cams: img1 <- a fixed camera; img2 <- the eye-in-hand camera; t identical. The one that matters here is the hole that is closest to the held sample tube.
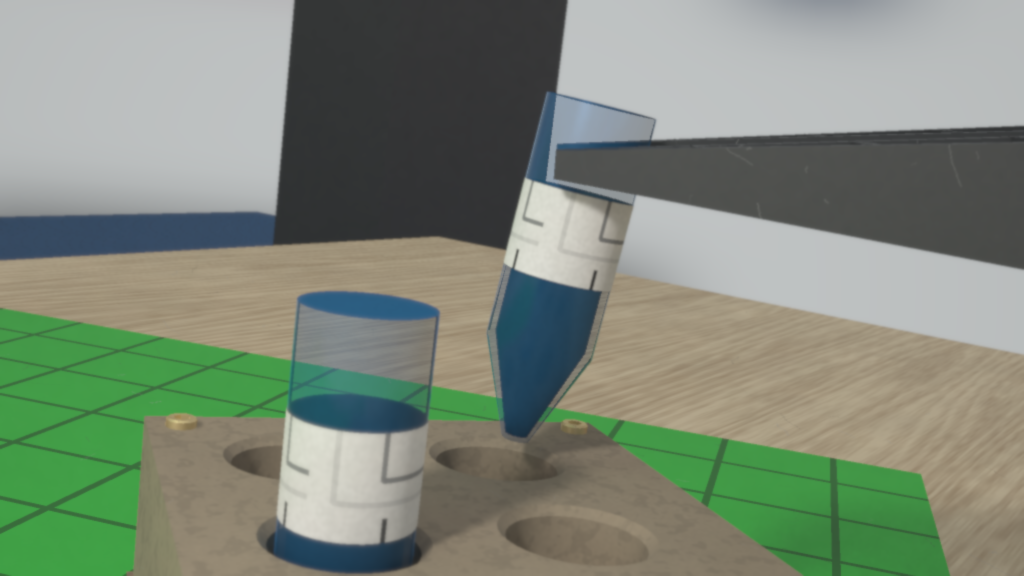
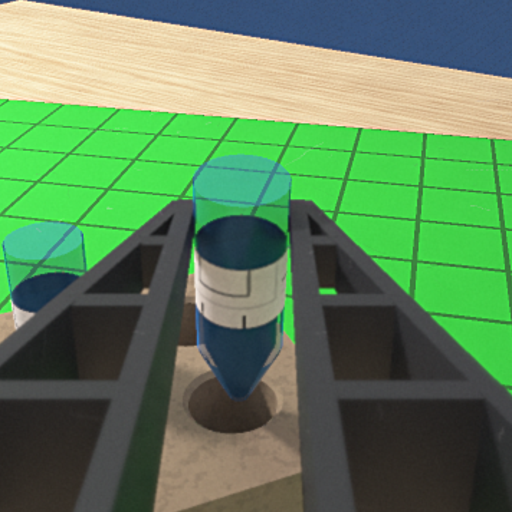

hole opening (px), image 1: [497, 457]
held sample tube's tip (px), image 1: [515, 438]
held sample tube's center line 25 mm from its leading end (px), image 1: [552, 296]
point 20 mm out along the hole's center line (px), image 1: [511, 341]
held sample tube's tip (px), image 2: [239, 394]
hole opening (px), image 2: [233, 398]
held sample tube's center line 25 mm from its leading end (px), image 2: [240, 310]
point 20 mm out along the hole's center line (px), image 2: [232, 326]
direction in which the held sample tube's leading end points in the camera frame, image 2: [-0.03, 0.83, 0.56]
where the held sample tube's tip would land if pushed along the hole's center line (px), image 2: [239, 405]
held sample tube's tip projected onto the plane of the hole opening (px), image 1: [512, 457]
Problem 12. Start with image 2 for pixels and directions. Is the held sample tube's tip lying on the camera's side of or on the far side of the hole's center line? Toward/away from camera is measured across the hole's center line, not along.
camera's side
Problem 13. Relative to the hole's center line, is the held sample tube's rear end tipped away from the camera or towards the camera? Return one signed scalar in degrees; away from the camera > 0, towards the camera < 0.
-7
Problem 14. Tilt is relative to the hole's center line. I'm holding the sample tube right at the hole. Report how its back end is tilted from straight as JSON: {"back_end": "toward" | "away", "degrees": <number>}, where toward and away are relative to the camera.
{"back_end": "toward", "degrees": 7}
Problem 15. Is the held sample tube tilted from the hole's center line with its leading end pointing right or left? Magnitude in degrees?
1° left
